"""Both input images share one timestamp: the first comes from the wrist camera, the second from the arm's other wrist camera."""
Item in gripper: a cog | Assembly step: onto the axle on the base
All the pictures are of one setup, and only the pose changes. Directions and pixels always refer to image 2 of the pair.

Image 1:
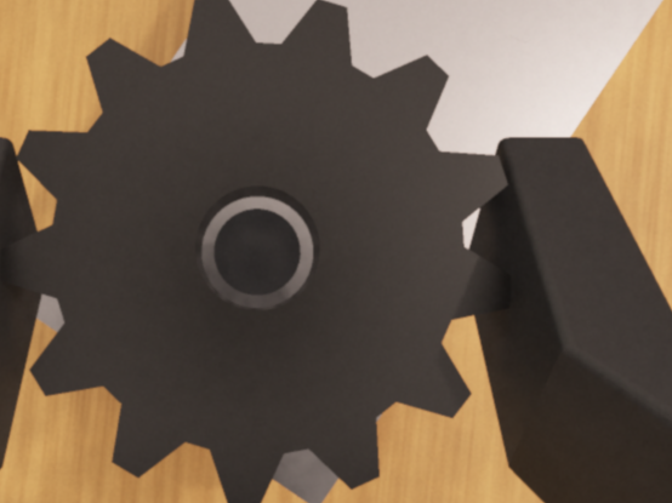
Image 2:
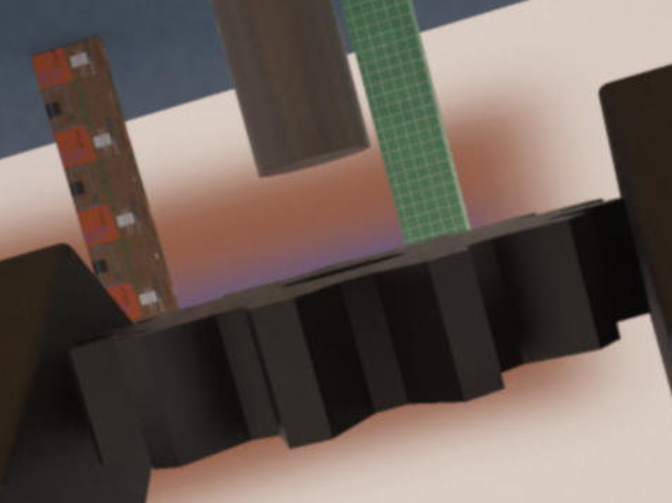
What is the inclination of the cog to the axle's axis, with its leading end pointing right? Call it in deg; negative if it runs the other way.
0
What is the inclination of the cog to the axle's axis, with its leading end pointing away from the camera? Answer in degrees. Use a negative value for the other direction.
0
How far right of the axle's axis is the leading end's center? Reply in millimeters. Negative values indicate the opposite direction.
0
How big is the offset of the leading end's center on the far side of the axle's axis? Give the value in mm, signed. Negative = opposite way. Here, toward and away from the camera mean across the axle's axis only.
0
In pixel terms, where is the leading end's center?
x=343, y=269

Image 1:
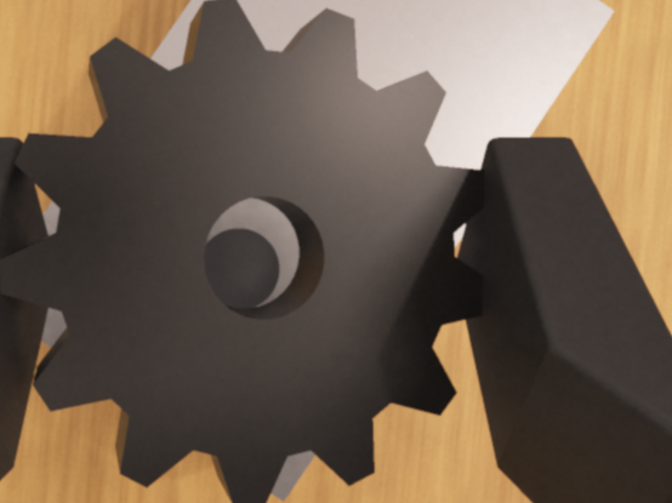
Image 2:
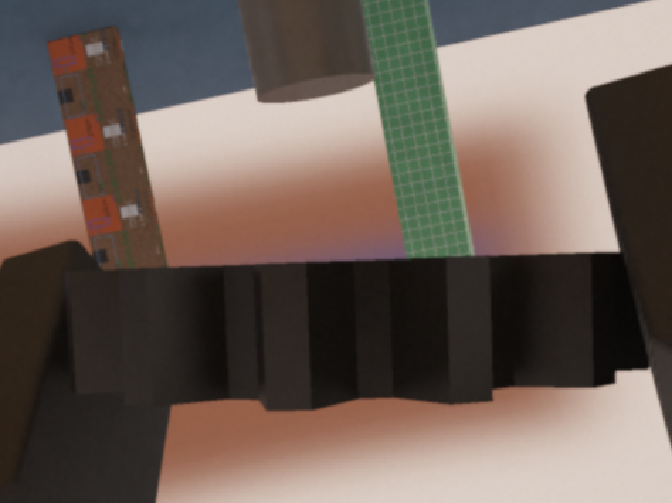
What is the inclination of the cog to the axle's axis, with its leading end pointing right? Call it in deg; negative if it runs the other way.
9
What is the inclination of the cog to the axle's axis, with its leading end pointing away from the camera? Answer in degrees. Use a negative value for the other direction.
1
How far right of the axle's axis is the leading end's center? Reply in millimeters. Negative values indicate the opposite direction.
0
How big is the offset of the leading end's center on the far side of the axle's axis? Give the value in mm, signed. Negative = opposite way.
2
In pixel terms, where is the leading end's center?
x=355, y=261

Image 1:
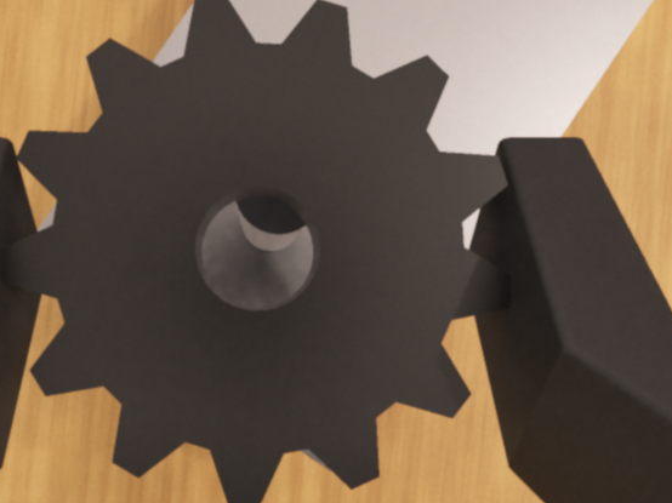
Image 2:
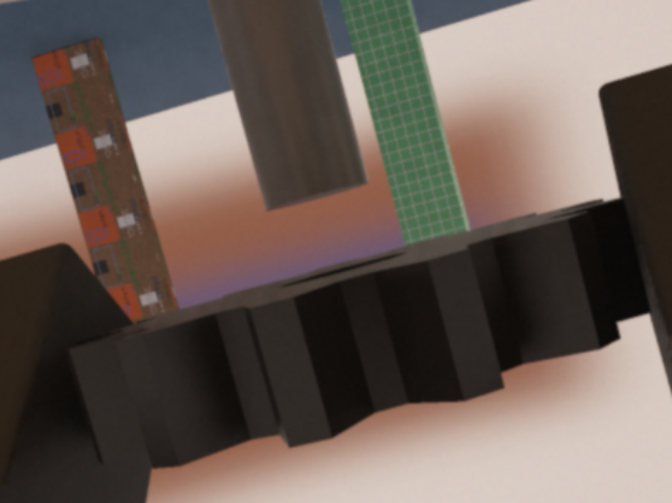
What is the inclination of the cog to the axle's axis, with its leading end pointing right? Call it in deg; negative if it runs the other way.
0
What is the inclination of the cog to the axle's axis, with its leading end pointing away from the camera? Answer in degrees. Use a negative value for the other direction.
0
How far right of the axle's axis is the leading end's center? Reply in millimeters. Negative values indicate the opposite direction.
1
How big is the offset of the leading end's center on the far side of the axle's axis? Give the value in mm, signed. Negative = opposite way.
-8
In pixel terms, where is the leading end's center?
x=343, y=269
